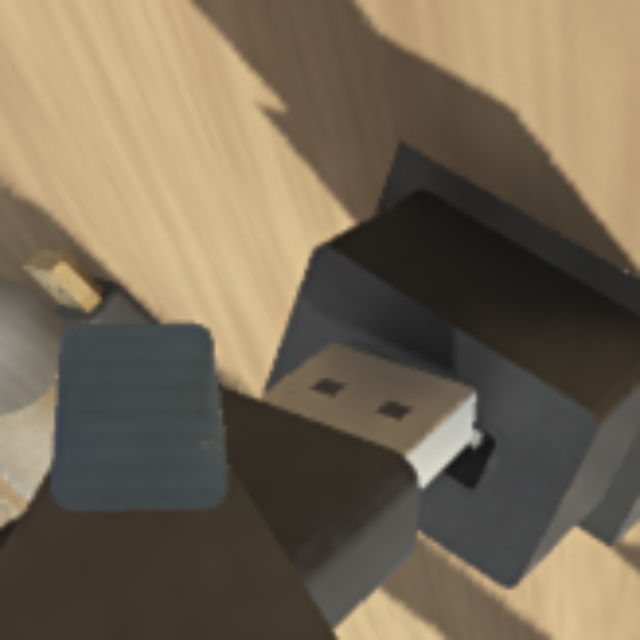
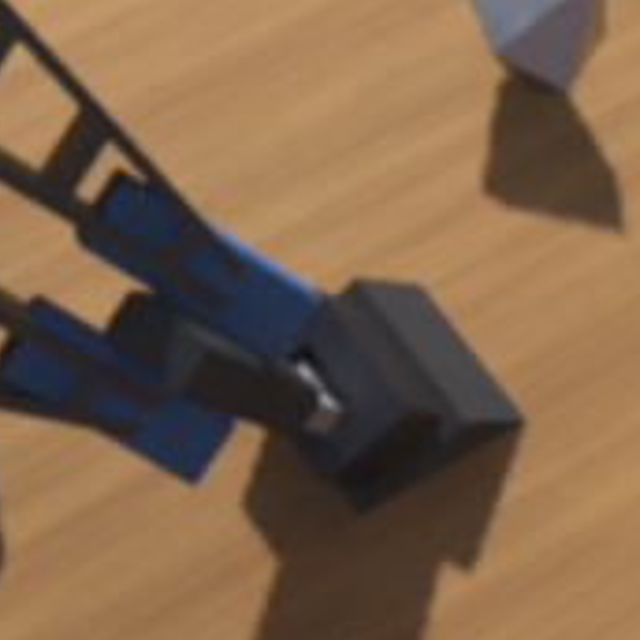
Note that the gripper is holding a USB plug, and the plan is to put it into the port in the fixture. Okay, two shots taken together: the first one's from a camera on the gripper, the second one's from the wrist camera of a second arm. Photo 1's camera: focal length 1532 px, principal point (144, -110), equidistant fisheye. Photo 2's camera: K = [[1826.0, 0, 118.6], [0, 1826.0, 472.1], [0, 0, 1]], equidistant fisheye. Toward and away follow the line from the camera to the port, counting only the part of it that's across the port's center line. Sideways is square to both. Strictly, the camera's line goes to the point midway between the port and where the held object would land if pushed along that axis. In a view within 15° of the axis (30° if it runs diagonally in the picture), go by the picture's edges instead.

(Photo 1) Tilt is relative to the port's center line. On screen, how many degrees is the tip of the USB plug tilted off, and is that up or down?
3.4°, up

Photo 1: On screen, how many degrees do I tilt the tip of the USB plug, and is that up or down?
3.4°, down

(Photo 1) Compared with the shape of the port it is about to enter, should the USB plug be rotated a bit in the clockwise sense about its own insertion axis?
Yes

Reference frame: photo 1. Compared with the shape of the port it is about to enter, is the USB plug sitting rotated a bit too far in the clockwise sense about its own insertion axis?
No

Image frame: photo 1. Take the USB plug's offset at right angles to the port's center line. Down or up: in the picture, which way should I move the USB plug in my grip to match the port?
down
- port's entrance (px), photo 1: (415, 419)
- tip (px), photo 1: (401, 389)
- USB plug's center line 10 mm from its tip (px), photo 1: (325, 454)
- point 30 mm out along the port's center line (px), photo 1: (144, 614)
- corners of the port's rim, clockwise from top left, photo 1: (357, 347), (499, 439), (474, 492), (337, 400)
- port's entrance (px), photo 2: (317, 383)
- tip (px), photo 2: (306, 401)
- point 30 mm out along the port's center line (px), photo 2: (220, 355)
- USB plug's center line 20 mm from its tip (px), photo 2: (243, 375)
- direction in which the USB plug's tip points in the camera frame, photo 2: [0.52, 0.15, 0.84]
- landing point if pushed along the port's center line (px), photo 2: (310, 402)
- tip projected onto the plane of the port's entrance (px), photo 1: (411, 382)
